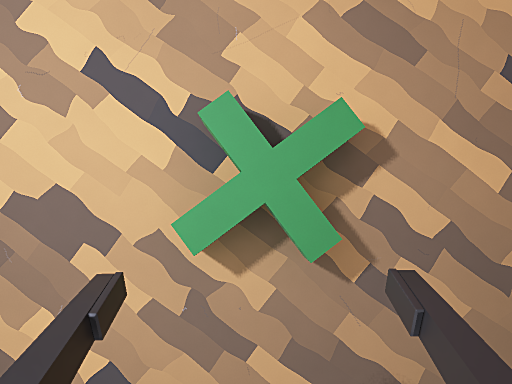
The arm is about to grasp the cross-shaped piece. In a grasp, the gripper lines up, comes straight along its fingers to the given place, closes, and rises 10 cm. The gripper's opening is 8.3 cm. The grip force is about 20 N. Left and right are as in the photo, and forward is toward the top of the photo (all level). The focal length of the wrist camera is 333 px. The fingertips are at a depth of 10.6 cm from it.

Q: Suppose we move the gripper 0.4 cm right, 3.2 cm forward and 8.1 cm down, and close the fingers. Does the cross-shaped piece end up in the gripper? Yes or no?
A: No

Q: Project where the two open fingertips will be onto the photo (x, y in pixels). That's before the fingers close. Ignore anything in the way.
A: (188, 196) and (334, 194)

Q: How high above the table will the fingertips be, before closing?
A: 3.7 cm
